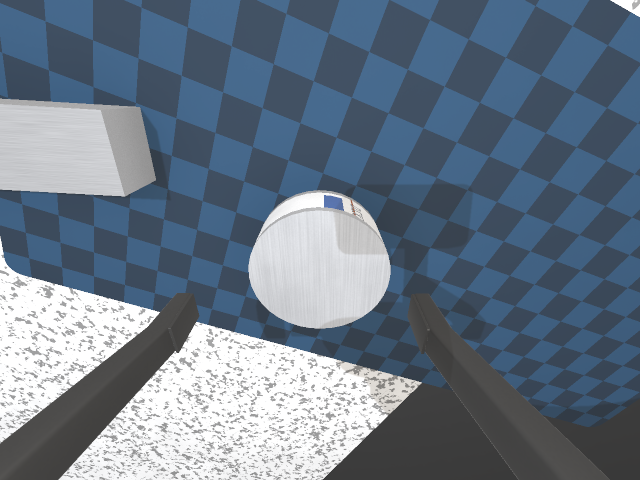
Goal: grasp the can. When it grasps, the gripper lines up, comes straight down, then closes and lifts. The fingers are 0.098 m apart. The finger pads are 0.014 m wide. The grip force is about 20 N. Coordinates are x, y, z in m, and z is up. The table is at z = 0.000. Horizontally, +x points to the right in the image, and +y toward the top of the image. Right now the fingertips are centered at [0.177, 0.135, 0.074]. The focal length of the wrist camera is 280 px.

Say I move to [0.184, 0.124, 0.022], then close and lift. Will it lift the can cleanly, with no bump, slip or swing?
Yes
